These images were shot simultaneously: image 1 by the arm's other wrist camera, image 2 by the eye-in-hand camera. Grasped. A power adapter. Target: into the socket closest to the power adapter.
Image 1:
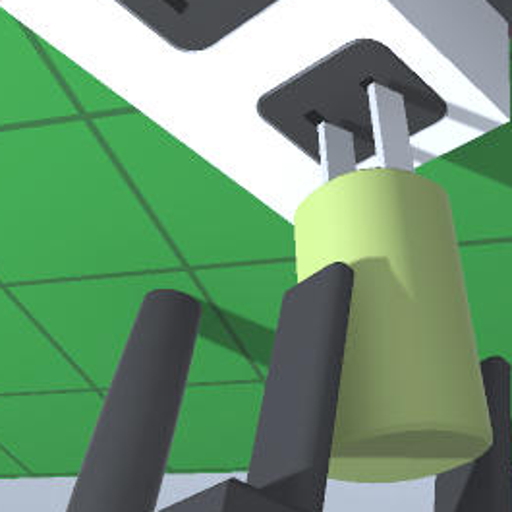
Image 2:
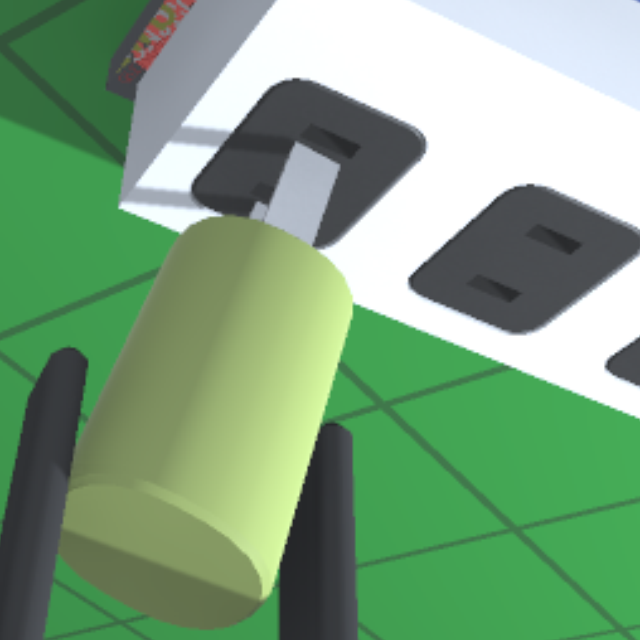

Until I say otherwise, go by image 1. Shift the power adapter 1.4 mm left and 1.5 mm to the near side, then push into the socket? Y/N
No. That move goes the wrong way. Tilt the power adapter's rear end 13° left and 8° to the near side, pivoting on its tip. Twist it 7° clockwise, as seen from its rear end. Move the power adapter 1.4 mm left and 1.5 mm to the far side. Then push it straight in.
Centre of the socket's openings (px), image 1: (350, 109)
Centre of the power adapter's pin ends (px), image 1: (359, 108)
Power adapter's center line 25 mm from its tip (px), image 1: (376, 246)
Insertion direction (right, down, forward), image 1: [0.10, -0.66, 0.74]
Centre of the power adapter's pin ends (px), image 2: (296, 185)
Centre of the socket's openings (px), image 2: (304, 170)
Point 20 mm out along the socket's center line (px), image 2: (303, 295)
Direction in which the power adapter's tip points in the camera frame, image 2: [0.34, -0.57, 0.75]
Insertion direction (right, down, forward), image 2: [0.10, -0.66, 0.74]
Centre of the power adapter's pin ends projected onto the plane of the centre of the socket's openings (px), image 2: (296, 179)
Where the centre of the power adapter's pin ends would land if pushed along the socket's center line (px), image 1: (359, 104)
